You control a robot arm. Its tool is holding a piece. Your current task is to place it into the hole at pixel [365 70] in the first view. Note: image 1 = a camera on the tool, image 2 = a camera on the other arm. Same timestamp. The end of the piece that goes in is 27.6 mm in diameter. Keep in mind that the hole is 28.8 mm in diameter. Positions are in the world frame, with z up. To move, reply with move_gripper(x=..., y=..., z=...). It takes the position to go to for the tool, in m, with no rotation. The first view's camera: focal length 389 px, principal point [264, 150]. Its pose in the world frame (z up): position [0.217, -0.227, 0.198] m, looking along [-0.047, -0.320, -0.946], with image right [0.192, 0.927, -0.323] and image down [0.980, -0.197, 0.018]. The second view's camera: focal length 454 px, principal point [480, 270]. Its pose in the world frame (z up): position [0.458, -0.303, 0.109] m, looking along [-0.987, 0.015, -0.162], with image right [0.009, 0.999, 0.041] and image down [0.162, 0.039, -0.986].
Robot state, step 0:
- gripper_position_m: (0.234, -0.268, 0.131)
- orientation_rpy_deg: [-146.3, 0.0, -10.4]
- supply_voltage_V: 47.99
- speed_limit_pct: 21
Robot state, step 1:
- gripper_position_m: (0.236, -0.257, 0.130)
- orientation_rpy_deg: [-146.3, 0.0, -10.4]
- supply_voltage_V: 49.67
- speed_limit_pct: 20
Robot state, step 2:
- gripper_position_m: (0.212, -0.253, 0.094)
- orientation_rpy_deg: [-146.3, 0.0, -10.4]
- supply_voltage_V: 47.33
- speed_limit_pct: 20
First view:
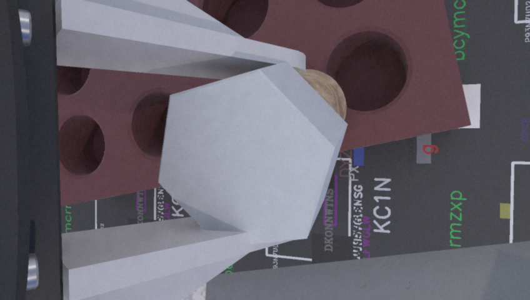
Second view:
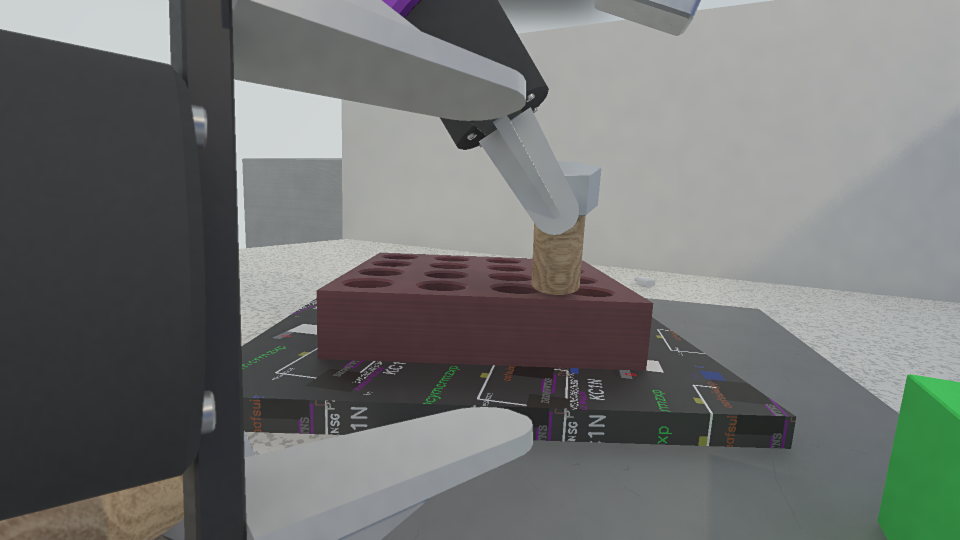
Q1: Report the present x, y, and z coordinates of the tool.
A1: (0.212, -0.253, 0.094)

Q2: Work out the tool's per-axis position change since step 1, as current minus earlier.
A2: (-0.024, 0.004, -0.036)

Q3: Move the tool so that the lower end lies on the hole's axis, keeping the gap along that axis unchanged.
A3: move_gripper(x=0.203, y=-0.231, z=0.094)
